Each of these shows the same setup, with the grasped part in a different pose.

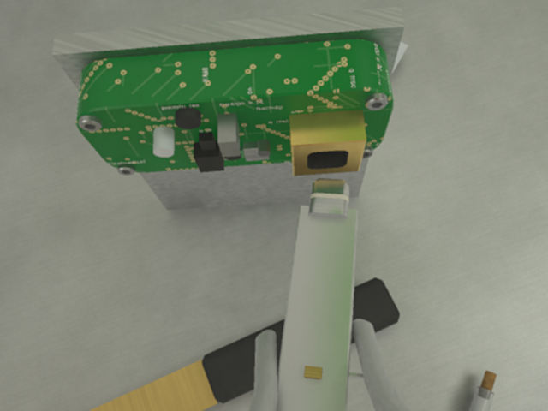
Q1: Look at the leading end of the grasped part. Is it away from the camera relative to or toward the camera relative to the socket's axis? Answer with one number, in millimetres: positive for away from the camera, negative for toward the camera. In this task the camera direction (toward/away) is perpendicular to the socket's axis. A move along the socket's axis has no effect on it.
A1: -1

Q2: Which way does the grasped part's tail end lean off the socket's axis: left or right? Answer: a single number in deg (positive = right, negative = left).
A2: -8.8

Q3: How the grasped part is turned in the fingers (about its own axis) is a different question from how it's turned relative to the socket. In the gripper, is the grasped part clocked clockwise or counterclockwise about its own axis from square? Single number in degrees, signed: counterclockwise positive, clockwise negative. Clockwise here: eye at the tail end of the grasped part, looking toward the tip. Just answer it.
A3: -1.9

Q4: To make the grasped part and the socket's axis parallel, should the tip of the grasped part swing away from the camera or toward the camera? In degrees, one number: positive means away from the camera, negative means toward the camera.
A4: -13.8

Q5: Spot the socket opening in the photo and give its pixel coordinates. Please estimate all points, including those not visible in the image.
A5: (327, 160)

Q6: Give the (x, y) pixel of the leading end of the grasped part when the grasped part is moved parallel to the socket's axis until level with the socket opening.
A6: (327, 157)

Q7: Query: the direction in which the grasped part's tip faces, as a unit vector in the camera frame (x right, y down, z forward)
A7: [0.13, -0.83, 0.54]

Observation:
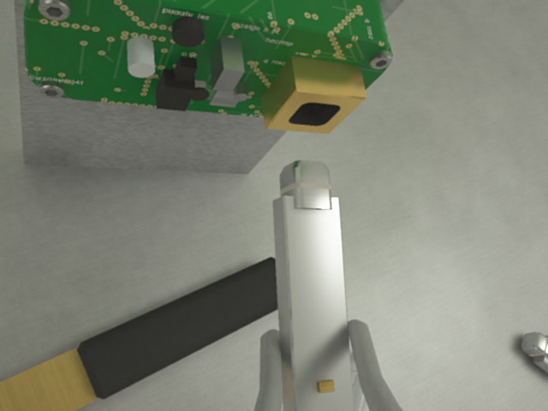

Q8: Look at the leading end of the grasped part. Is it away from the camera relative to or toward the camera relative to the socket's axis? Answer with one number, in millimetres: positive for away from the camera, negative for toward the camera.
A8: -4

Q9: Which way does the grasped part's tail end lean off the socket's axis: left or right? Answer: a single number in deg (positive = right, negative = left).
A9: -5.3

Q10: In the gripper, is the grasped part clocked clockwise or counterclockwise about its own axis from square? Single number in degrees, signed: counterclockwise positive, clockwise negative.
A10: -28.7

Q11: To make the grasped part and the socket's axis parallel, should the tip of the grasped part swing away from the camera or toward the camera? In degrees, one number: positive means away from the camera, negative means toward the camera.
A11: +7.7

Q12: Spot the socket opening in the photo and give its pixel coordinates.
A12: (314, 114)

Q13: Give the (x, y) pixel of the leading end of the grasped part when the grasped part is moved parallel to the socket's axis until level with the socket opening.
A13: (295, 110)

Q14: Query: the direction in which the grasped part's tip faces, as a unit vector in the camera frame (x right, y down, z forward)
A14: [-0.05, -0.98, 0.18]

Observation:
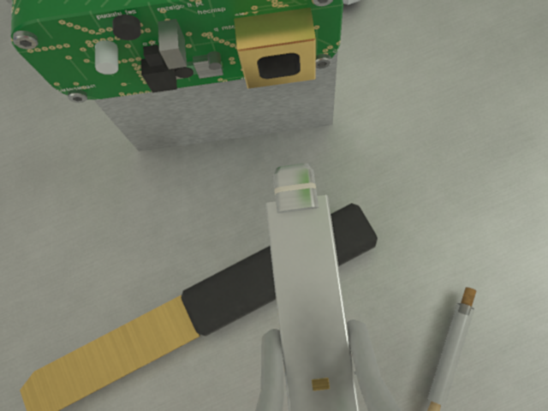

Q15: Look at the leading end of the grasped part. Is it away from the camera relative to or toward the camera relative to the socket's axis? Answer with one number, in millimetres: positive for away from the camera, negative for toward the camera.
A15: 0

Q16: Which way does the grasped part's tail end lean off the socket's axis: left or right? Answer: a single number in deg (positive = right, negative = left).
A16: 0.0

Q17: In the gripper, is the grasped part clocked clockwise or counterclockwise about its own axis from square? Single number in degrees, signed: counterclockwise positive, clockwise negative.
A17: 0.0

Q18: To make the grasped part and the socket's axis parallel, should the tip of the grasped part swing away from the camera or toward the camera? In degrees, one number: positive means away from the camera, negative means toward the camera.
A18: 0.0

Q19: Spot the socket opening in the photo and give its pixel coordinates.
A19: (279, 66)

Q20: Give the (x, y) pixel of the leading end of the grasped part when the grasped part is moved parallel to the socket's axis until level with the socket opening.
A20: (279, 66)

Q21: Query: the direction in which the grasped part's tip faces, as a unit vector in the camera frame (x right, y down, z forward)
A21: [-0.11, -0.95, 0.28]
